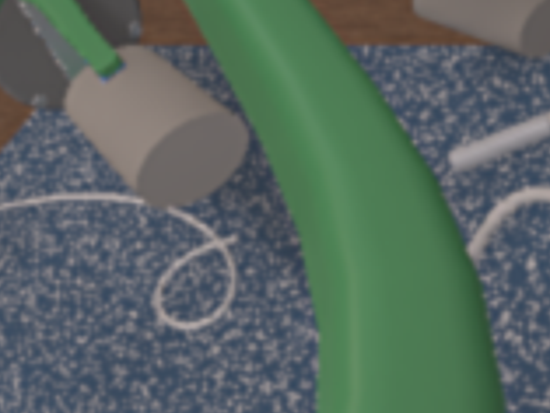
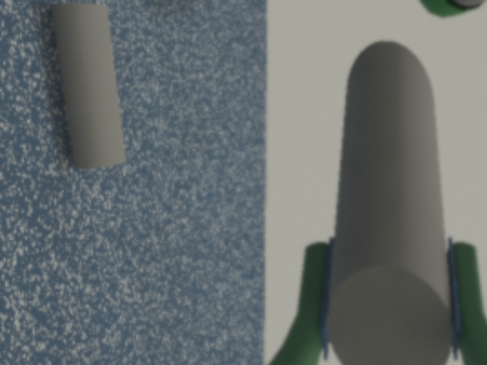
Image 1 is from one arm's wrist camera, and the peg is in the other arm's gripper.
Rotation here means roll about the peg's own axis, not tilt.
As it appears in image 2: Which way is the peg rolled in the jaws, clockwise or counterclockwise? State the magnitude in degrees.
Counterclockwise, 6.3°
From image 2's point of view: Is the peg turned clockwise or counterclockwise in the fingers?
Counterclockwise
